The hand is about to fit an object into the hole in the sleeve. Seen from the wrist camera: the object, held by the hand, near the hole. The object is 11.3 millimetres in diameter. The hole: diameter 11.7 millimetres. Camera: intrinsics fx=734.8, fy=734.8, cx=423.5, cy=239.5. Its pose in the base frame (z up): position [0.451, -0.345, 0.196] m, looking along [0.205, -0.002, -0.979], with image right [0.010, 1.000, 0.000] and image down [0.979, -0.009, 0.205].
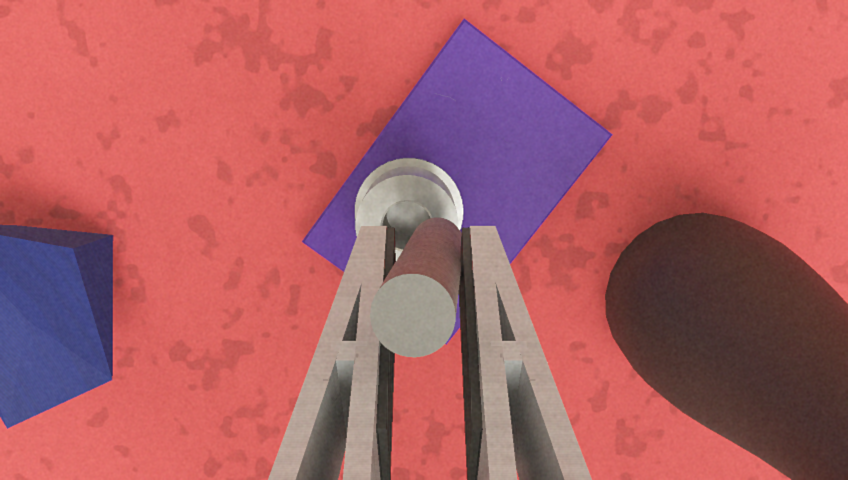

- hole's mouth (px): [407, 226]
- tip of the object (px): [437, 243]
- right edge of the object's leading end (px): [463, 243]
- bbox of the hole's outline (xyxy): [382, 202, 431, 250]
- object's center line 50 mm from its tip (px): [420, 292]
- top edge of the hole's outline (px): [407, 202]
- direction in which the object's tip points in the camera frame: [0.07, -0.15, 0.99]
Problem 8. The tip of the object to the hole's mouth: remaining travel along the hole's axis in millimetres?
Can't tell exactly when looking along the axis: roughly 1 to 19 mm. A look from the side would help.
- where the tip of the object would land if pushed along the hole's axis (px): [436, 230]
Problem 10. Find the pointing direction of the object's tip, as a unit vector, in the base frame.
[0.06, 0.07, -1.00]
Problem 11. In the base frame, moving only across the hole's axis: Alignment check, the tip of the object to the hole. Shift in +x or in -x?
-x
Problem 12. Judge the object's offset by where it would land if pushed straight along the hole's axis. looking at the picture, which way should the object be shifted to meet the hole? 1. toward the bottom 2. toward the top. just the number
2
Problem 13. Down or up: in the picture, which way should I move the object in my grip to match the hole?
up
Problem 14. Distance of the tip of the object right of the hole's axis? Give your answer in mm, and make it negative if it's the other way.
7.0
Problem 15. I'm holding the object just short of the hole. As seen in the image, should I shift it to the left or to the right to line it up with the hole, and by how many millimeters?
To the left, 7.0 mm
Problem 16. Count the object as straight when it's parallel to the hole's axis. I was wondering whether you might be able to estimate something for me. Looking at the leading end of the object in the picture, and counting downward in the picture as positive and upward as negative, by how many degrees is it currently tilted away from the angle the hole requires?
+3.4°
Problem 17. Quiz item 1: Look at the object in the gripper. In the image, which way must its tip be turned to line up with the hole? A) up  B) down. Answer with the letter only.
A
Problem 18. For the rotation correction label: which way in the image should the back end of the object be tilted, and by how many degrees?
Right, 4.0°
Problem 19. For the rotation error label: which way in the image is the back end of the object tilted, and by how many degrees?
Left, 4.0°
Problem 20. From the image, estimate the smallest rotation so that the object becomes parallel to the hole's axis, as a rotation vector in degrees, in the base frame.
[-4, 3, 0]
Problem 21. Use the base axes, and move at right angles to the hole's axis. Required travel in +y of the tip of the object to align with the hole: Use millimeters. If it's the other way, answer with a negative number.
-6.9
